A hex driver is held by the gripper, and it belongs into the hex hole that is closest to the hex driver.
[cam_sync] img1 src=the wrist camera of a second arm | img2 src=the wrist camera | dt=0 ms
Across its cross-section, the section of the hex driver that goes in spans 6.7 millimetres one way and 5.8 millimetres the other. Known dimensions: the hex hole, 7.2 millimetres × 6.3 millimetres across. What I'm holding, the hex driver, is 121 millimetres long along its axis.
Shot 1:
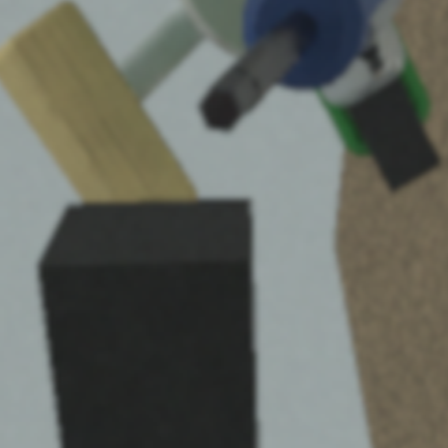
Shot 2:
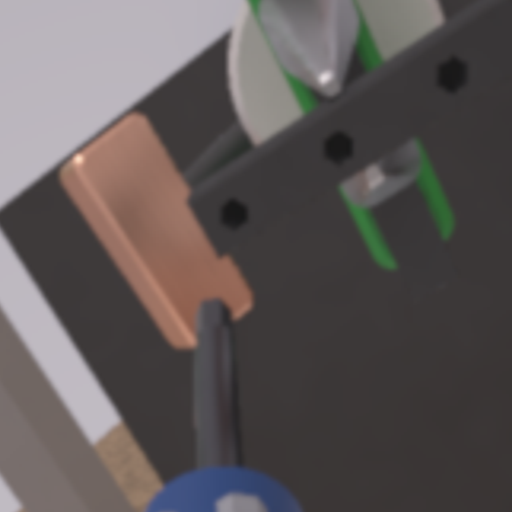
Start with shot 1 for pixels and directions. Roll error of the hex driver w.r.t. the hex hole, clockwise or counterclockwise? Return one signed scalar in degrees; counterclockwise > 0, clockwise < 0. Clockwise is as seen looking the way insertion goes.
-21
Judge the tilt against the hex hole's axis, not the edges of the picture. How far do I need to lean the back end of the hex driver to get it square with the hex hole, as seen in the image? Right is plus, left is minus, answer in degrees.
-12°
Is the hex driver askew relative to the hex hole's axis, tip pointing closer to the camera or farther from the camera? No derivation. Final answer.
farther
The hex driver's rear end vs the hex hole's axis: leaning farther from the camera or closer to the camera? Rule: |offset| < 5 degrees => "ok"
ok
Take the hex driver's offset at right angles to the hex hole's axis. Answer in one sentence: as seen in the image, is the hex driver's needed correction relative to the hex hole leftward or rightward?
Its needed correction is leftward.
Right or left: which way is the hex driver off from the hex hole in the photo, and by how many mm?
Right, 1.7 mm
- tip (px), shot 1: [219, 110]
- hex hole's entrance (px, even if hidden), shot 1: [173, 296]
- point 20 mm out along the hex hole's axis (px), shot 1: [186, 223]
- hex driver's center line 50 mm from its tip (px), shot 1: [291, 37]
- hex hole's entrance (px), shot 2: [234, 214]
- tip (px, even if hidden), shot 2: [213, 313]
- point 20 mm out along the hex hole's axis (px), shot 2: [228, 235]
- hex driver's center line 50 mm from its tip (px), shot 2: [221, 490]
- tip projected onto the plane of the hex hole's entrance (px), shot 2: [237, 222]
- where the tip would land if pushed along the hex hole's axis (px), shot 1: [193, 293]
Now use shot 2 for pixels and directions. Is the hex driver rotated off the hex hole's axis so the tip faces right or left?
left
